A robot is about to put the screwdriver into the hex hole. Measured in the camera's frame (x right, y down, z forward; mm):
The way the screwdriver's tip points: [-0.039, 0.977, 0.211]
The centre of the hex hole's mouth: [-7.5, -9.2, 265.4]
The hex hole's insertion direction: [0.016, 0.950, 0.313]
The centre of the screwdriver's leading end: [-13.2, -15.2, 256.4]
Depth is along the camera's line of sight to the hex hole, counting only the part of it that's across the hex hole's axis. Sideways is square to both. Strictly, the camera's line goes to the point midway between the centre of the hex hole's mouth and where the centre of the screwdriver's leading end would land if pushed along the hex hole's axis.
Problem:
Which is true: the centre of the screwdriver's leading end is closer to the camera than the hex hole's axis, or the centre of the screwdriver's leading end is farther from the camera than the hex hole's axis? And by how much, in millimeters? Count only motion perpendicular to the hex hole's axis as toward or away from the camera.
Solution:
6.4 mm closer
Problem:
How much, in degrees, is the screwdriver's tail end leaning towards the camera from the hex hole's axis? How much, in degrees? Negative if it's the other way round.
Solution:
-6
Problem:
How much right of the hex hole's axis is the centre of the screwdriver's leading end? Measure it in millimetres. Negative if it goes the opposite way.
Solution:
-5.9
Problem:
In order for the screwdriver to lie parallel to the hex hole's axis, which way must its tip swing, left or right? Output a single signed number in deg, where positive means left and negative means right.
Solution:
-3
